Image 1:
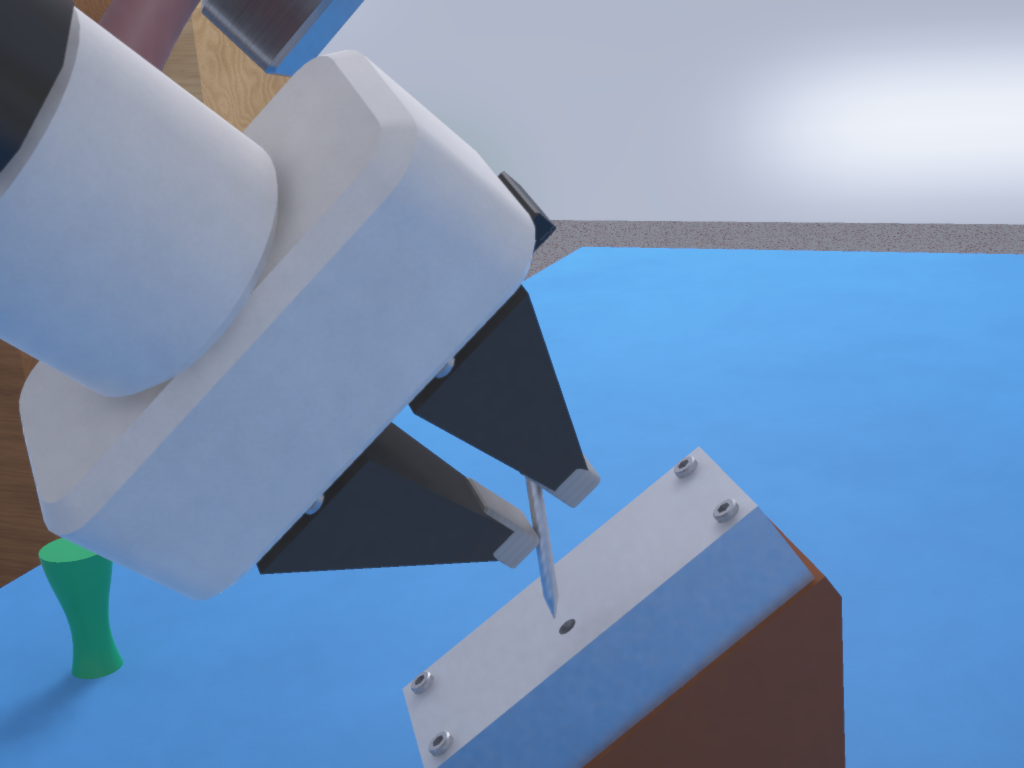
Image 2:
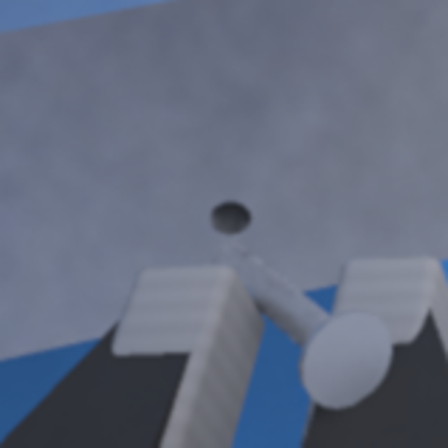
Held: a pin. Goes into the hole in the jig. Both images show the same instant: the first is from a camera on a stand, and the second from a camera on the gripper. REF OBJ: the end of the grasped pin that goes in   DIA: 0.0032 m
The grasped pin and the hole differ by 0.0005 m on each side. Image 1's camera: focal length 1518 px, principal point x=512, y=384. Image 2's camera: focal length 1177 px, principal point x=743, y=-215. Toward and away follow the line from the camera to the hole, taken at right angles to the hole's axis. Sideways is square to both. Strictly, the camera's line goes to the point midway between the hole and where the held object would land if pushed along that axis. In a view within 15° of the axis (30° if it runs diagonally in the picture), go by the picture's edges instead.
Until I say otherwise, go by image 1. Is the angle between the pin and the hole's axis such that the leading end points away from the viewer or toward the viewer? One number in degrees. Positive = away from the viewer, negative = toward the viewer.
-13
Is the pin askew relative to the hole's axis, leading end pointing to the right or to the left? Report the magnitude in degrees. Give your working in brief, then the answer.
Leading end at x=554, y=618
20 mm back along its center line: x=540, y=524
If it were straight, that would be at x=496, y=552
The difference has a component of 51.8 px to the right
At about 4.83 px/mm, that's 51.8 / 4.83 = 10.7 mm
Its back end leans asin(10.7 / 20) = 32° that way, so its leading end points to the left
Final answer: Left, 32°
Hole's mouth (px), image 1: x=567, y=626
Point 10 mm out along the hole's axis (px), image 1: x=538, y=594
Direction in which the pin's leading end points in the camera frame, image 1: [0.15, 0.99, 0.05]
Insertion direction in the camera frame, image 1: [0.61, 0.72, 0.34]
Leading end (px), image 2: x=217, y=248
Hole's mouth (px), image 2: x=230, y=218
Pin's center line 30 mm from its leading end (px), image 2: x=309, y=326
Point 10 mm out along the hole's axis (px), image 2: x=208, y=281
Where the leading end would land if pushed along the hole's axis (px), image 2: x=225, y=224
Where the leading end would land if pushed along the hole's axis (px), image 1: x=565, y=630
